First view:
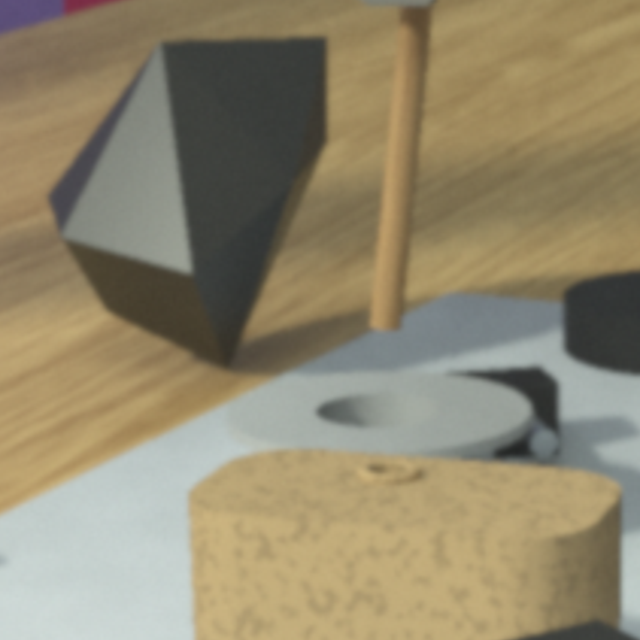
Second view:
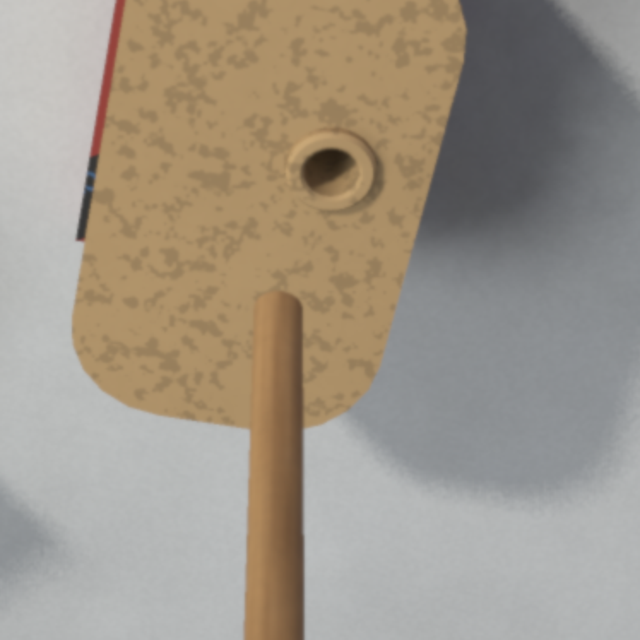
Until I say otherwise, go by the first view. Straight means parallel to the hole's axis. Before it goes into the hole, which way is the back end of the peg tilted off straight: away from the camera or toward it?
The back end is tilted 2° toward the camera.

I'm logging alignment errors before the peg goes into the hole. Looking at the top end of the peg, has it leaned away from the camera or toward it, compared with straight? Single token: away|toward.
toward

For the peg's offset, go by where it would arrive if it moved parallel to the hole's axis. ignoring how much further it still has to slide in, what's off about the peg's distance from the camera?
it's too close

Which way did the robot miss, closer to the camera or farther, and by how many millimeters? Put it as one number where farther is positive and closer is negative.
-5.0 mm

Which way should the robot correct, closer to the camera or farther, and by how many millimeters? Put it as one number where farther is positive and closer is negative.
+5.0 mm

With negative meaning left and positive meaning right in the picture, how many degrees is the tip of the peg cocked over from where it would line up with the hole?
-6°

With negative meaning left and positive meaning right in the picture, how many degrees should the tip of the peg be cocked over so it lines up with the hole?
6°

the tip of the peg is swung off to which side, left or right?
left
